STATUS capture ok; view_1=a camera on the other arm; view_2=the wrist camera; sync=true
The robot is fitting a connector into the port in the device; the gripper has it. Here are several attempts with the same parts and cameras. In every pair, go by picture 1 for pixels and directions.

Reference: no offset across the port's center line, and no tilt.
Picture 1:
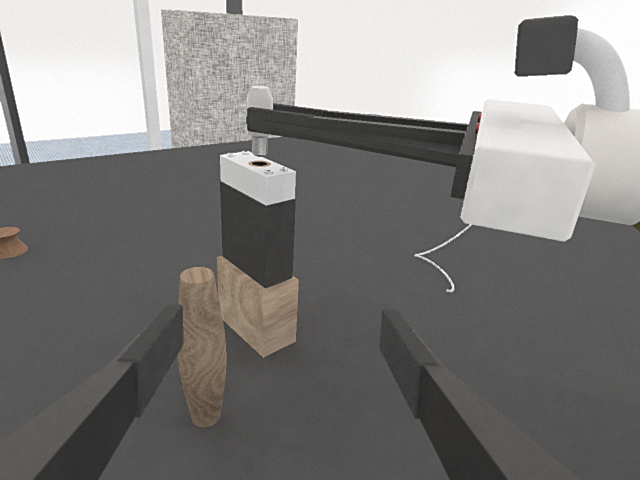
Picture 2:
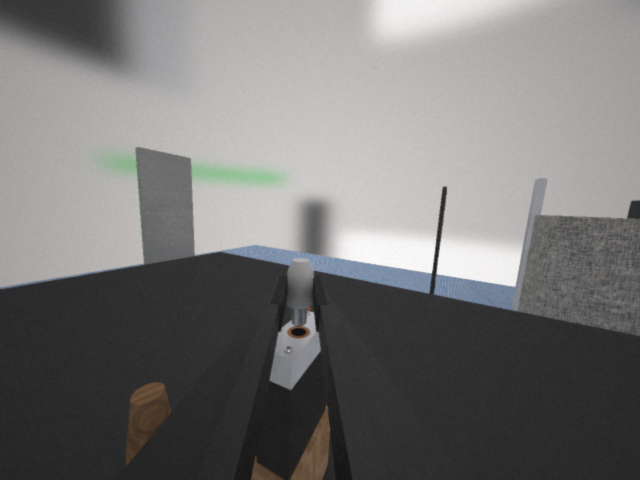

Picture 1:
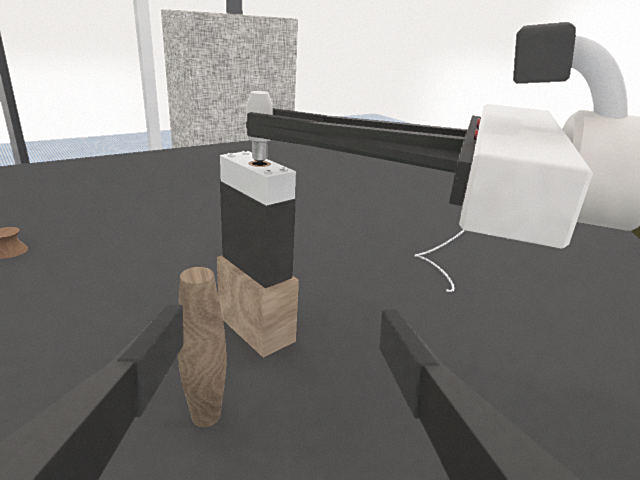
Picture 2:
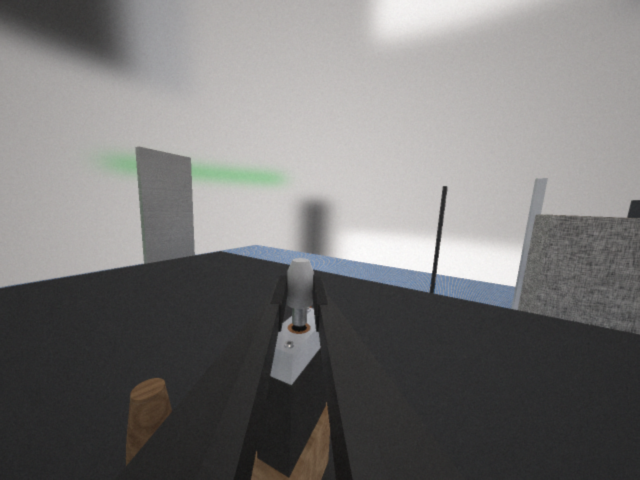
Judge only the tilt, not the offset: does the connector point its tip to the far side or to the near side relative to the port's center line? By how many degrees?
1 degree to the far side

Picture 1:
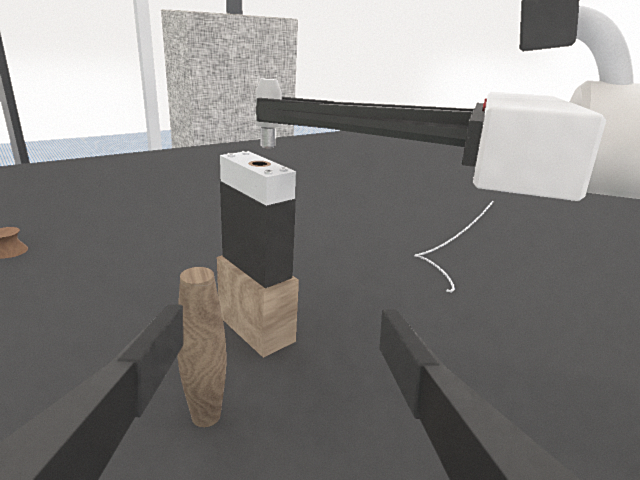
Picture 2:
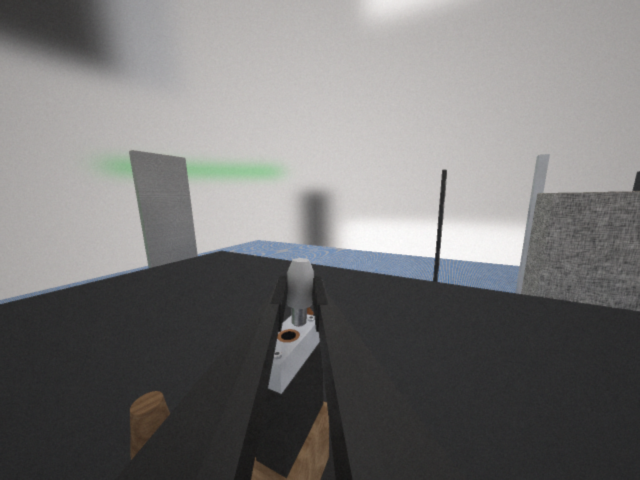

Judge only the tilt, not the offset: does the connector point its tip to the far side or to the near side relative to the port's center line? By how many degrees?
4 degrees to the near side

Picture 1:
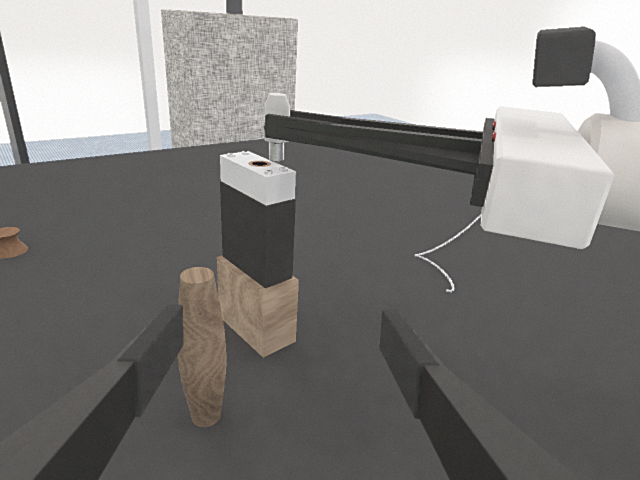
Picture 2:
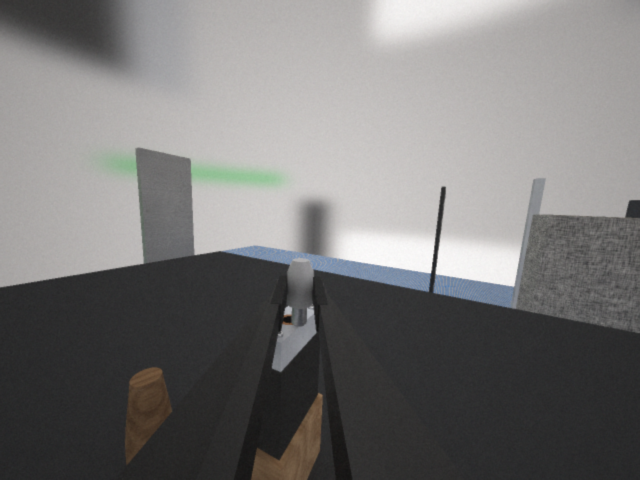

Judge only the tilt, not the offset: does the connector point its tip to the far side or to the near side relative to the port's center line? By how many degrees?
0 degrees
